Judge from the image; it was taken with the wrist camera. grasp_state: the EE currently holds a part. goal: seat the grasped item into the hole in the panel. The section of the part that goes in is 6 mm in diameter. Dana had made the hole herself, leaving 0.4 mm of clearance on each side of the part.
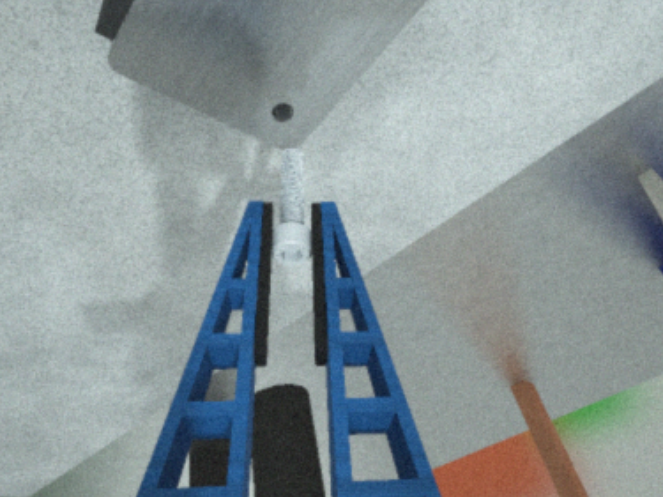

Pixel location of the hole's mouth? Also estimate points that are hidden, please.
(282, 112)
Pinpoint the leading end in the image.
(292, 155)
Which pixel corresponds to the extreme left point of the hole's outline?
(271, 115)
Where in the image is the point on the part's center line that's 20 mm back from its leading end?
(292, 209)
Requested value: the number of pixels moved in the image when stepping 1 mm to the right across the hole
3.3
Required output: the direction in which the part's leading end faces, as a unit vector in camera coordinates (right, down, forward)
[-0.05, -0.73, 0.68]
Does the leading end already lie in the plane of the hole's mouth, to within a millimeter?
no
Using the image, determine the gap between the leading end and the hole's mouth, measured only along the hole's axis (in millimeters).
19.4
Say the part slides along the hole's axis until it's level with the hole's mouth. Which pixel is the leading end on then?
(283, 113)
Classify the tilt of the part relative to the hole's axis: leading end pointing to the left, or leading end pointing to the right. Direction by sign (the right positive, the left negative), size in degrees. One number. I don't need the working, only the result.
8.2
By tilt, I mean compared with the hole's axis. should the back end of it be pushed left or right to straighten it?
right
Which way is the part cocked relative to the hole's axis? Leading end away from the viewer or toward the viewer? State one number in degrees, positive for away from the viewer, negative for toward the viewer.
1.8
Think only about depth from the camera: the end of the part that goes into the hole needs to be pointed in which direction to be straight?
Toward the camera
